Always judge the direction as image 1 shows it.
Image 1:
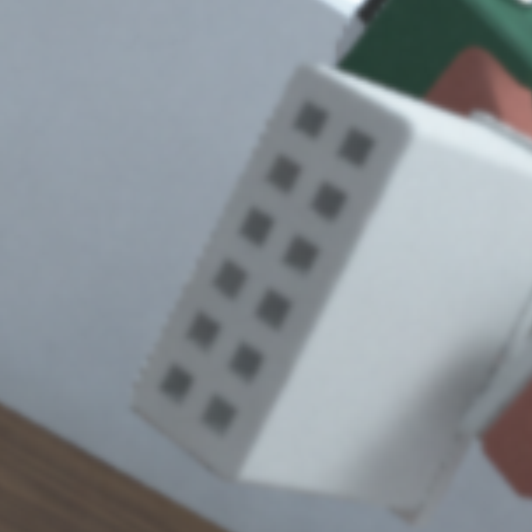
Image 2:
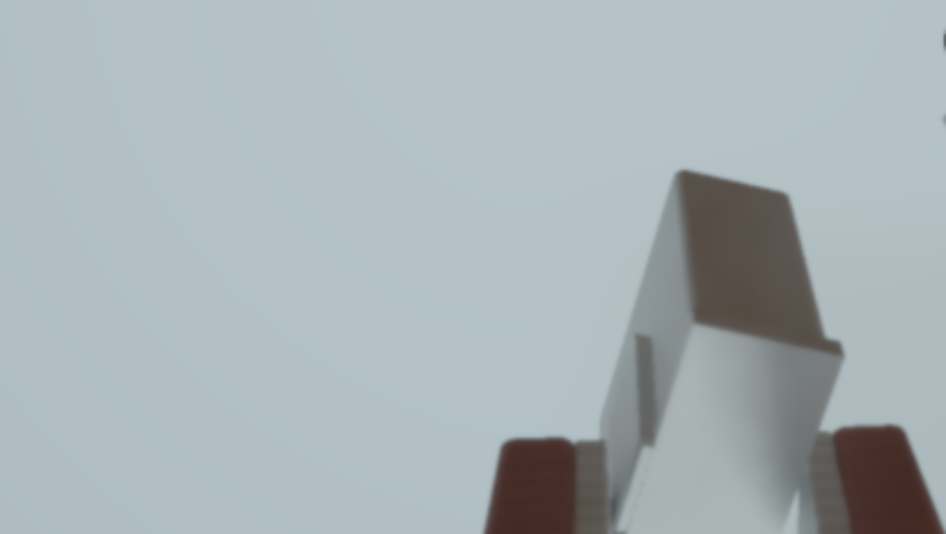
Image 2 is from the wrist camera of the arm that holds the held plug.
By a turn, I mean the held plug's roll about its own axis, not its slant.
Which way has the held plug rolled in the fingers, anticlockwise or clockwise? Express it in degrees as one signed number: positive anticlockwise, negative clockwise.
16.7
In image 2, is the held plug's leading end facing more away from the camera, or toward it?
away
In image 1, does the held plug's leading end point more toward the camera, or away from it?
toward
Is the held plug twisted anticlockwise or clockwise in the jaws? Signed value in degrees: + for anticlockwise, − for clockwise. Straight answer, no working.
16.7
